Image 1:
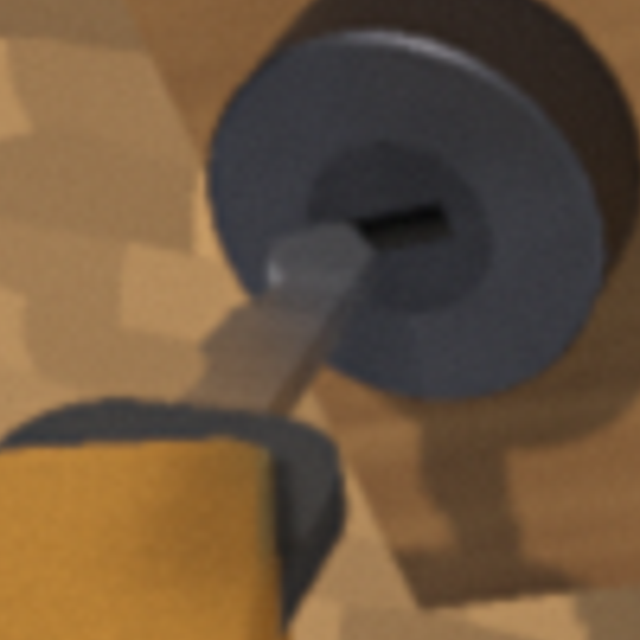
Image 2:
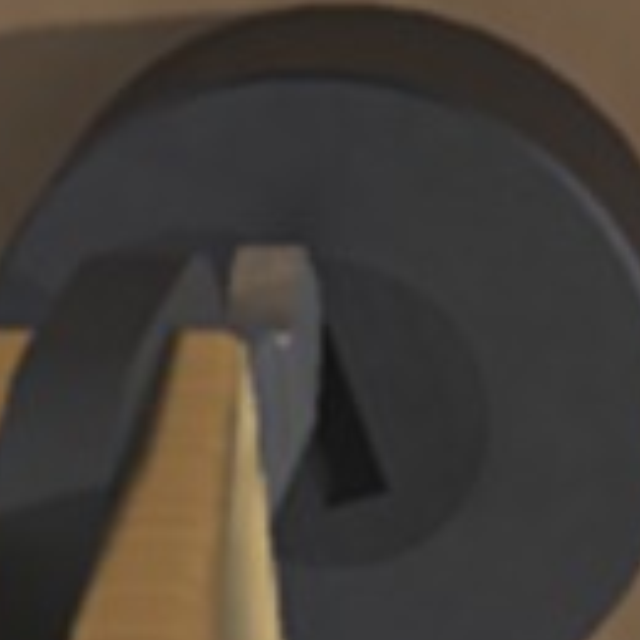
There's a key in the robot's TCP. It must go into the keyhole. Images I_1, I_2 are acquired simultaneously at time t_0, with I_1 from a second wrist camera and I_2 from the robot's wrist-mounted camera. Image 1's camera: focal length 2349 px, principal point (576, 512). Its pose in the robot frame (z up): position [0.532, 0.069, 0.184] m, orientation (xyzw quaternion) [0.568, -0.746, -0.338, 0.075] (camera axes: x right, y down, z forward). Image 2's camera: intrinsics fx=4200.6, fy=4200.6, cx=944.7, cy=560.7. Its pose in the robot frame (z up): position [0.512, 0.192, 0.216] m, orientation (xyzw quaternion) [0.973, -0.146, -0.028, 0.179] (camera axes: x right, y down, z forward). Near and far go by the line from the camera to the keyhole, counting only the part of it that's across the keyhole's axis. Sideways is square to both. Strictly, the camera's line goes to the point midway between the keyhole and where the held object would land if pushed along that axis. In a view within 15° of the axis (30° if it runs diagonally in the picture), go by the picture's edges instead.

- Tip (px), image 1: (339, 240)
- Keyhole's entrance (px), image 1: (399, 229)
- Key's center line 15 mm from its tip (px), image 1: (258, 356)
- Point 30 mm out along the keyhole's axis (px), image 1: (233, 480)
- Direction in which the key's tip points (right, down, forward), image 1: [0.27, -0.59, 0.76]
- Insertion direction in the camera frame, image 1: [0.27, -0.59, 0.76]
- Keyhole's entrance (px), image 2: (325, 416)
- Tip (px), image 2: (287, 311)
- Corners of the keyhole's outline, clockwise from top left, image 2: (260, 339), (325, 320), (390, 491), (325, 510)
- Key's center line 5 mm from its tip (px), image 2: (269, 349)
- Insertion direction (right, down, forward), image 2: [0.00, -0.36, 0.93]
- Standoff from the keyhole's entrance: 0 mm
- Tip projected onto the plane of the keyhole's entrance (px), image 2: (288, 310)
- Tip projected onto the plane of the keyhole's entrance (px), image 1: (340, 239)
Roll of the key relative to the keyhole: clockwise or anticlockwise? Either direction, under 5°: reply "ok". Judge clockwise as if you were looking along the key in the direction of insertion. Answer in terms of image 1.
Clockwise
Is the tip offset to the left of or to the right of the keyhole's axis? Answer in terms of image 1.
Left
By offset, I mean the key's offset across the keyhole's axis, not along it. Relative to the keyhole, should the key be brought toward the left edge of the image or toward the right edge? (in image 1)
It should be brought toward the right edge.
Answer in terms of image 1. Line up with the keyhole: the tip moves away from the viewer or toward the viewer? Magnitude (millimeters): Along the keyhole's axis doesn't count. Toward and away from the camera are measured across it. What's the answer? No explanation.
Toward, 4 mm
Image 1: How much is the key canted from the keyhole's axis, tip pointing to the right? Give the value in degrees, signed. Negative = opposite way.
0
